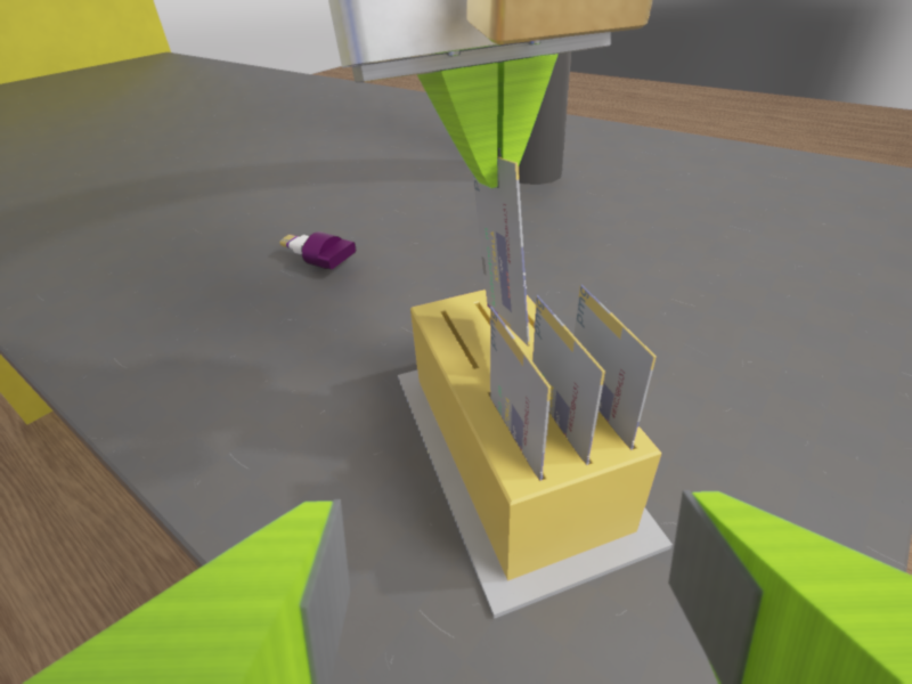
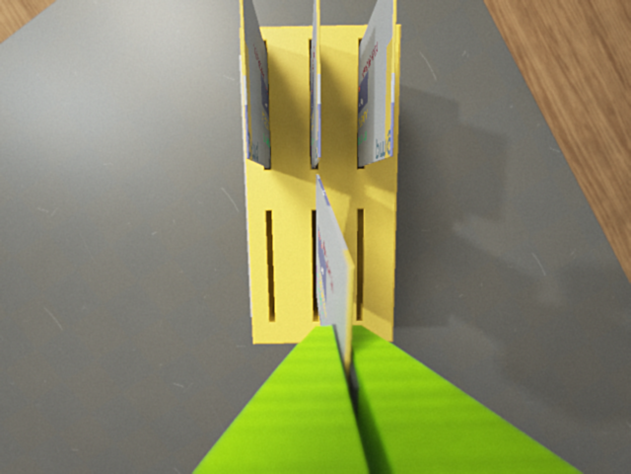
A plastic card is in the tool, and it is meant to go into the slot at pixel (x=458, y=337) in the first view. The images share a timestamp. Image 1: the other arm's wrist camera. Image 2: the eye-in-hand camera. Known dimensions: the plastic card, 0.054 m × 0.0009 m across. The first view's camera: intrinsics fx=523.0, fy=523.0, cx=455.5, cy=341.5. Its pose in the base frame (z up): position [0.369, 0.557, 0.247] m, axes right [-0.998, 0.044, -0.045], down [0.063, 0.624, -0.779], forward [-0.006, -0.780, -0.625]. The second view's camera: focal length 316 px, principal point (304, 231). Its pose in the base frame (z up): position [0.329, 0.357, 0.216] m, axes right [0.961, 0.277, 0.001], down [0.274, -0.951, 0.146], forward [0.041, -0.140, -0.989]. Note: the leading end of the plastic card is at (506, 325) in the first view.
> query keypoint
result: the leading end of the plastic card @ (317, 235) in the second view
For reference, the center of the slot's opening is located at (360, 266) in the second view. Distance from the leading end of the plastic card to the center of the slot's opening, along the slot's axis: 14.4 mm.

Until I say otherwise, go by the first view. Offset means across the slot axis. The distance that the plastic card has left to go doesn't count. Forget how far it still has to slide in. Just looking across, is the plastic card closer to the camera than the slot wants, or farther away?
closer

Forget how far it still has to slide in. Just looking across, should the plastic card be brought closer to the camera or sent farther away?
farther away

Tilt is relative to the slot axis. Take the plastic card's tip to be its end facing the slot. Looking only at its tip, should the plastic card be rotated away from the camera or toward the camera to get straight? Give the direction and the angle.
Away from the camera, 10°

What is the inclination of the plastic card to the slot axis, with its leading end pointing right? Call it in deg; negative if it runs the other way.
5

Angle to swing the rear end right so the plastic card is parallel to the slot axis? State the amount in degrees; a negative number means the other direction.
5
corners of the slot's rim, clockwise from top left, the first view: (440, 311), (445, 309), (479, 367), (473, 368)
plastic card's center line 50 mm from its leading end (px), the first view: (498, 233)
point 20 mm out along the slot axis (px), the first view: (456, 307)
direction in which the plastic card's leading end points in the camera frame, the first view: [0.13, 0.87, 0.47]
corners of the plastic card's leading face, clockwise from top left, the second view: (316, 176), (318, 176), (318, 288), (316, 288)
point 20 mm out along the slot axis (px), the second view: (368, 278)
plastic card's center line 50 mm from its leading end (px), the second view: (327, 297)
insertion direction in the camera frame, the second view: [0.00, -0.15, 0.99]
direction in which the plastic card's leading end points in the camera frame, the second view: [-0.02, -0.34, 0.94]
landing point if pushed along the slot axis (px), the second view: (316, 231)
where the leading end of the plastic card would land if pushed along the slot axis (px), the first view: (506, 346)

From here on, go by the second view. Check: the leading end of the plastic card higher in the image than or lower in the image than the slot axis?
higher
